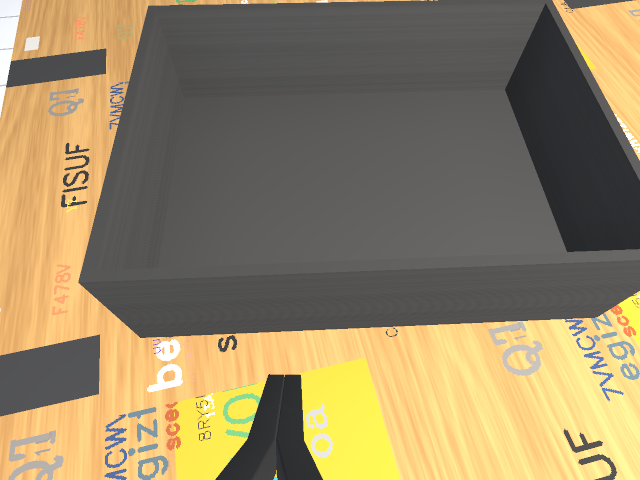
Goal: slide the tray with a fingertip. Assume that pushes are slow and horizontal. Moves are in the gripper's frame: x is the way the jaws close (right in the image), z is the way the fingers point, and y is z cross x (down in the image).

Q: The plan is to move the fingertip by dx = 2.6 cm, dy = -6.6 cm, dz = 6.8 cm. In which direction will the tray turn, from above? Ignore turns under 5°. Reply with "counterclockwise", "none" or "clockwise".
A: none

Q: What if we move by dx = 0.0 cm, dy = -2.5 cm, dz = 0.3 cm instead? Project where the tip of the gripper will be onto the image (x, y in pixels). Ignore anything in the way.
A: [285, 312]

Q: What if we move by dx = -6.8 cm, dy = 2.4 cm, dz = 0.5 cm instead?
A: [86, 439]

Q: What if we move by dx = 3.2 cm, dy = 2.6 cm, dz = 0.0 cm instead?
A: [381, 459]

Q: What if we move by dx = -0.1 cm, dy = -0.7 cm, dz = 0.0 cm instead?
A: [281, 371]

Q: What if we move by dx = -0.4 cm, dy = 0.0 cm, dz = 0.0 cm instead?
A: [272, 389]

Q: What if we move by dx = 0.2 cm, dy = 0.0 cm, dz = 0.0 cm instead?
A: [290, 390]
